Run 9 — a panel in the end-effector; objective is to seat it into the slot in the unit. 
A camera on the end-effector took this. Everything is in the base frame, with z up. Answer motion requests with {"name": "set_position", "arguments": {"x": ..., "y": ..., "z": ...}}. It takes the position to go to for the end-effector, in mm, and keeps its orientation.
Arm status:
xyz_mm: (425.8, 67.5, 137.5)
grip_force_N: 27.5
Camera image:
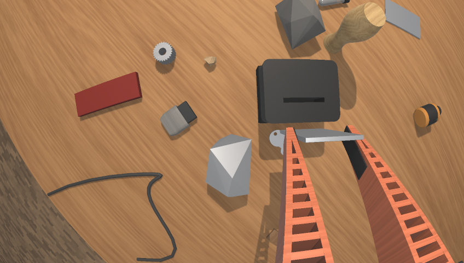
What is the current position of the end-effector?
(425.8, 67.5, 137.5)
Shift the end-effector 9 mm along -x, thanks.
{"name": "set_position", "arguments": {"x": 416.8, "y": 67.5, "z": 137.5}}
